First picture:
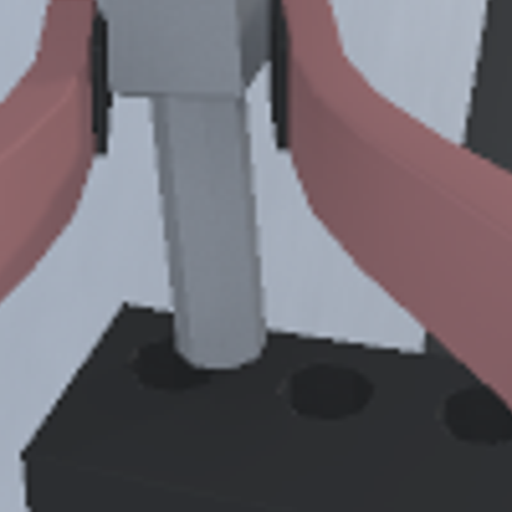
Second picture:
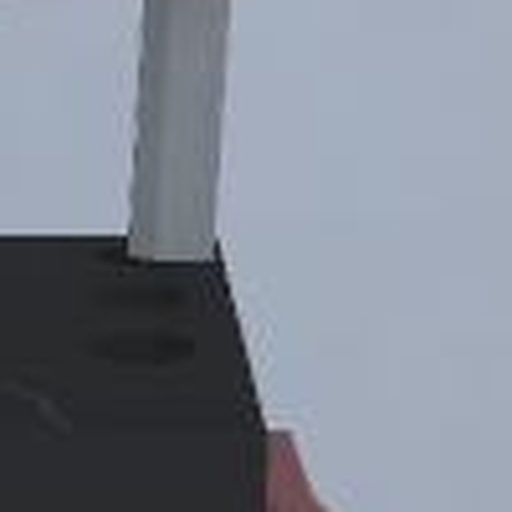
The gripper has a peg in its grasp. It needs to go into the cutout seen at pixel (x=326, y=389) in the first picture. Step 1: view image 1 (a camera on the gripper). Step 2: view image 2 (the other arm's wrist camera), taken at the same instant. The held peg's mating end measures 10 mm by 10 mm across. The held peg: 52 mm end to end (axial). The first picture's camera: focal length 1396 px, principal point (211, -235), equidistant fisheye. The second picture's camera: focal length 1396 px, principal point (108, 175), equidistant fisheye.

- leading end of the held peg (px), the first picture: (222, 345)
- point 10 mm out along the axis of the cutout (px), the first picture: (329, 322)
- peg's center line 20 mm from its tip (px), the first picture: (208, 201)
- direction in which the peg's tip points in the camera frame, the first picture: [0.08, 0.98, 0.16]
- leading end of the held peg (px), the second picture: (169, 254)
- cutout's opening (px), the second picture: (141, 295)
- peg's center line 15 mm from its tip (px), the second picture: (178, 129)
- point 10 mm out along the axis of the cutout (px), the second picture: (142, 206)
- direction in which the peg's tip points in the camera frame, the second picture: [-0.06, 0.99, 0.09]
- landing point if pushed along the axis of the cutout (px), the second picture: (169, 265)
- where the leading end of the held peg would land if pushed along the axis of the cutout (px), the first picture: (222, 353)

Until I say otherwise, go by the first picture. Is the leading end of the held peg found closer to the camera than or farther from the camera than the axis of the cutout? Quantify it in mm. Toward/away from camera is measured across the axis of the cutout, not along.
7.0 mm farther

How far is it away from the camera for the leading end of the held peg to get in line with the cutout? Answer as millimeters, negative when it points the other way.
-7.0

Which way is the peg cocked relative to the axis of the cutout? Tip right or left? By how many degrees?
4.3° right

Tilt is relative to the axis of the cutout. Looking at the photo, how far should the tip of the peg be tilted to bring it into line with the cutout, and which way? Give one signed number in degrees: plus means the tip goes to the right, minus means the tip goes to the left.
-4.3°

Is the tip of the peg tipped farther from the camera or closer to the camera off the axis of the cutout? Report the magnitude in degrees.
4.2° closer

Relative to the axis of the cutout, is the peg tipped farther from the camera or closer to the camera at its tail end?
farther

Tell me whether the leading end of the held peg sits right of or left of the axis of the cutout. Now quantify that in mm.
12.4 mm left
